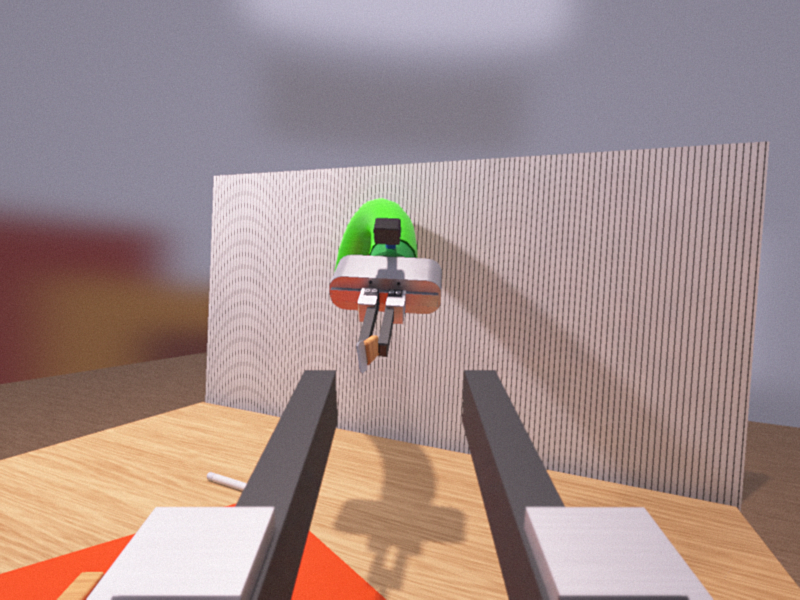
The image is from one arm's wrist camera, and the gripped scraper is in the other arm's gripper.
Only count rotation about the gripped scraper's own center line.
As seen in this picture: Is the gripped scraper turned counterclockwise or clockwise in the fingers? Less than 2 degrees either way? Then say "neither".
counterclockwise
